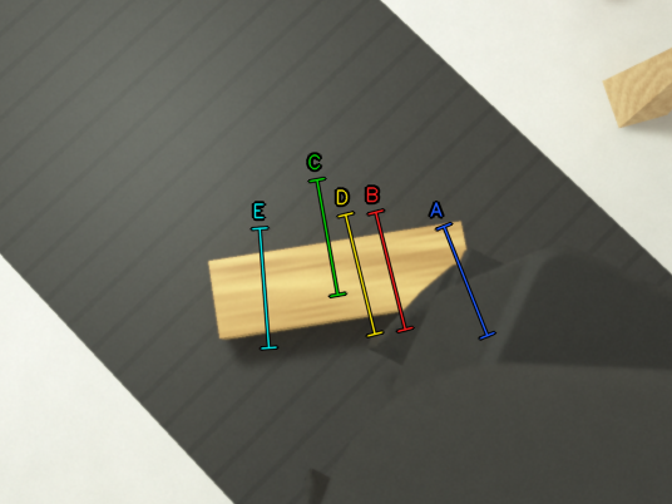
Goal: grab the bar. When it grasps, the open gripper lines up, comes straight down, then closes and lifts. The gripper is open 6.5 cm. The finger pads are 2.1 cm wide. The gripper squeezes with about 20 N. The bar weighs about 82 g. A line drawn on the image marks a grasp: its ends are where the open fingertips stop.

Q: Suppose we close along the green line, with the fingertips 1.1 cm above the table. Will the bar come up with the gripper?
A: No
